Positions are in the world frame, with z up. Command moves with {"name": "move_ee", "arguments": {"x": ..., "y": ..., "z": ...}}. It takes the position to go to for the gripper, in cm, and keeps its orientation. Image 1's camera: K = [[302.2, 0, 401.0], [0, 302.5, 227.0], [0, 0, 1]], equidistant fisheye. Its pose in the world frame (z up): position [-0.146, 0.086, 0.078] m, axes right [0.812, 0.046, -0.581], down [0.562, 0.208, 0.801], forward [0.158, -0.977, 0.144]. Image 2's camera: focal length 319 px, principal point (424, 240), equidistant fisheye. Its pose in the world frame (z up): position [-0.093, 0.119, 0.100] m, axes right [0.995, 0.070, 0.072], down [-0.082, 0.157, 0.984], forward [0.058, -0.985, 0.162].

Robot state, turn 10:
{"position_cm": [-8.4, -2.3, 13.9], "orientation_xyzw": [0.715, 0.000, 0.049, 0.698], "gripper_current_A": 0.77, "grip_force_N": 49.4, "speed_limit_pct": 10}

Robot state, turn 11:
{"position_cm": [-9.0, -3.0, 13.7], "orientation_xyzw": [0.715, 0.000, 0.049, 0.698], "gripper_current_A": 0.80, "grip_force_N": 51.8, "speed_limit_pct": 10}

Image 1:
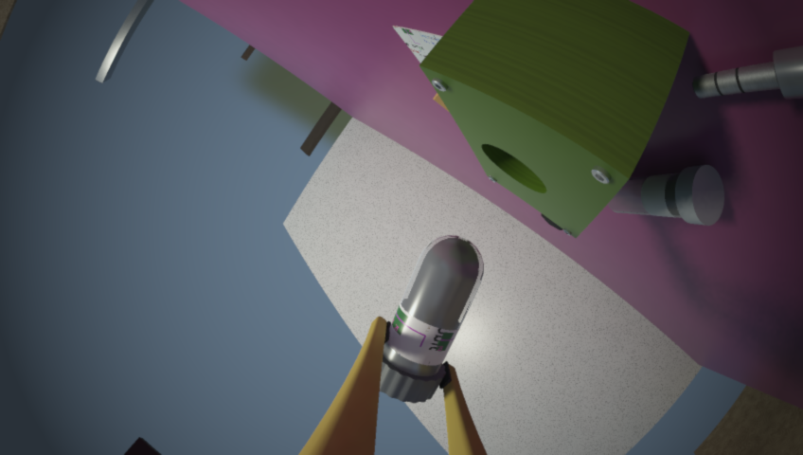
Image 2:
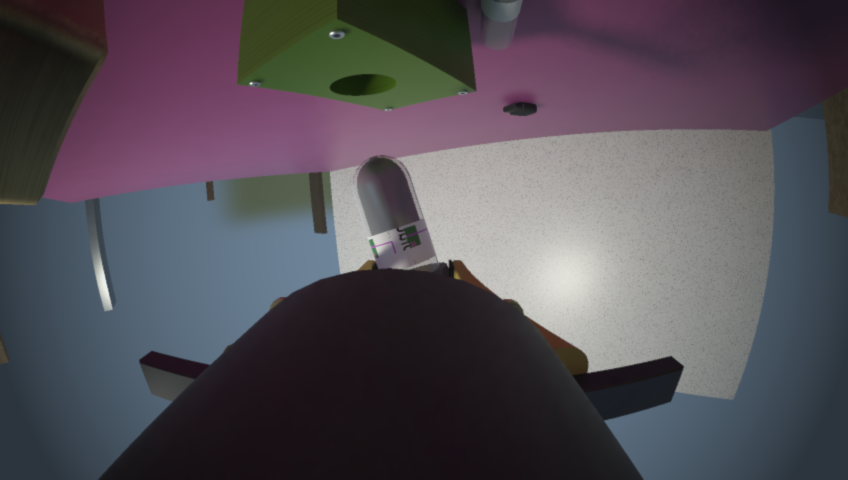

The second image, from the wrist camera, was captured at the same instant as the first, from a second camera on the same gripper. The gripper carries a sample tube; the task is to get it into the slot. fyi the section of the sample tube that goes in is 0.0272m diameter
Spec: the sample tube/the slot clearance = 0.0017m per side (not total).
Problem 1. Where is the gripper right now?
[-9.0, -3.0, 13.7]

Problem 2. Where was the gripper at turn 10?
[-8.4, -2.3, 13.9]

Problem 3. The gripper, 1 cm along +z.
{"name": "move_ee", "arguments": {"x": -9.0, "y": -3.0, "z": 14.7}}
